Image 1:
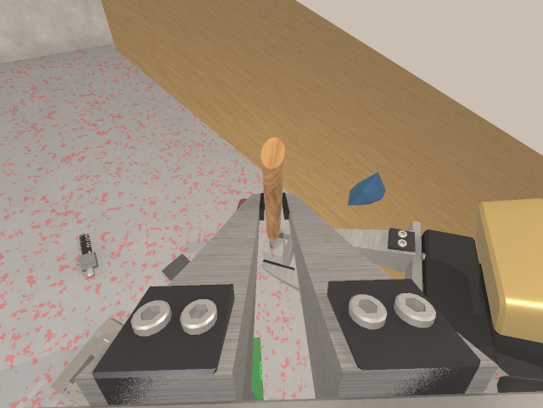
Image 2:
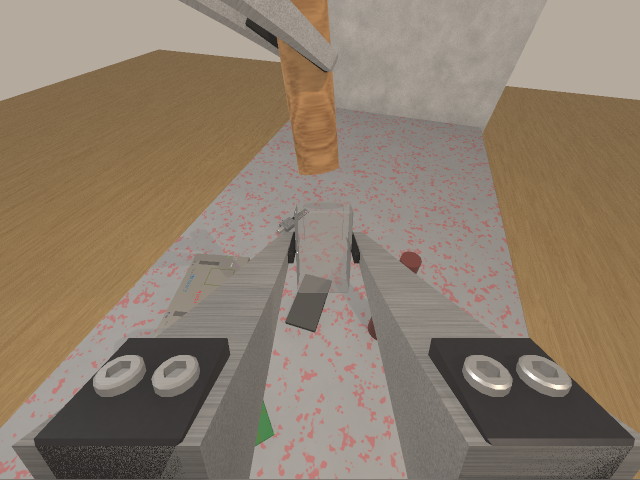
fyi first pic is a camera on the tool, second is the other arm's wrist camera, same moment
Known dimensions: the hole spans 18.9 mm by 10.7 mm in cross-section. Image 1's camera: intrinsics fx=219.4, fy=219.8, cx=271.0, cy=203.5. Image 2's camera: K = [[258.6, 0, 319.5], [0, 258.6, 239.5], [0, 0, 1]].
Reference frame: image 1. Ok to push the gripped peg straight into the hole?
No. Tilt the gripped peg's rear end 5° left and 10° away from the camera, pivoting on its tip. Twist it 15° clockwise, as seen from its rear end. Move the gripped peg 1 mm right and 2 mm away from the camera. Then slide it straight in.
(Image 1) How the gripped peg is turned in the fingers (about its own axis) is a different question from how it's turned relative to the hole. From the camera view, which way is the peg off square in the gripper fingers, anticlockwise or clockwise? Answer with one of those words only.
clockwise
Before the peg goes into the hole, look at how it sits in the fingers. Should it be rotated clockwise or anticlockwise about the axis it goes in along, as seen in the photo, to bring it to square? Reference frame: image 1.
It should be rotated anticlockwise.
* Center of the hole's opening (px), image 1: (276, 238)
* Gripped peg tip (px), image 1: (273, 229)
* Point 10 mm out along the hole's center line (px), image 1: (275, 232)
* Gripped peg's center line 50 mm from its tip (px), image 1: (273, 192)
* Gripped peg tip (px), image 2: (319, 169)
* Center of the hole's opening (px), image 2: (323, 205)
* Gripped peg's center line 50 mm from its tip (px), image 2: (302, 21)
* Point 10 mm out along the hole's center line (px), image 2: (323, 183)
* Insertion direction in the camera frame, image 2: [0.00, 0.91, 0.42]
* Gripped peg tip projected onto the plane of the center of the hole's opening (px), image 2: (319, 205)
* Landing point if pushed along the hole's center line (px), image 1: (275, 240)
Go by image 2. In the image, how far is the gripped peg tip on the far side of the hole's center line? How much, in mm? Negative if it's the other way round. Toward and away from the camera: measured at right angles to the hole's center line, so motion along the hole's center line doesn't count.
0
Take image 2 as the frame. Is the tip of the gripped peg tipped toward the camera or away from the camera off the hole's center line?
Away
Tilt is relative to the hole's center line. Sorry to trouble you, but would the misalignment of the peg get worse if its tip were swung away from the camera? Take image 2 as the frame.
Yes
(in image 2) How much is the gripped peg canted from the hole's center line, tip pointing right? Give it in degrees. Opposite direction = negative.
+6
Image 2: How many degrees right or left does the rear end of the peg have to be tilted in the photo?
6° right.
